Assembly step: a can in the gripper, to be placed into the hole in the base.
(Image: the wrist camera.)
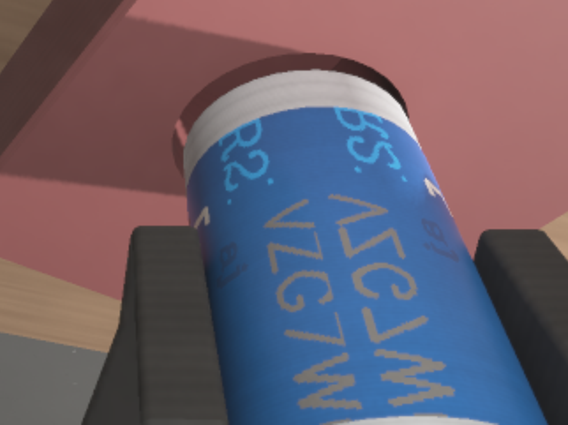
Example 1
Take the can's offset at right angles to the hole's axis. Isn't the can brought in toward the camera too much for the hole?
Yes
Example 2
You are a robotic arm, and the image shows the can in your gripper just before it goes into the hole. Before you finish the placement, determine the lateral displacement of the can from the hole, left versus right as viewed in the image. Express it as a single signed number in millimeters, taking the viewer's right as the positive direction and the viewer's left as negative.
+0.6 mm
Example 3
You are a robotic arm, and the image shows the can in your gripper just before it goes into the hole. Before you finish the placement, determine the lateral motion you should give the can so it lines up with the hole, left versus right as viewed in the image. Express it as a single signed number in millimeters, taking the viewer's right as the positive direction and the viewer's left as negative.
-0.6 mm
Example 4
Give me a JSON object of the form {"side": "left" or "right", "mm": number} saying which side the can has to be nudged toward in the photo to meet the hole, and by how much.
{"side": "left", "mm": 0.6}
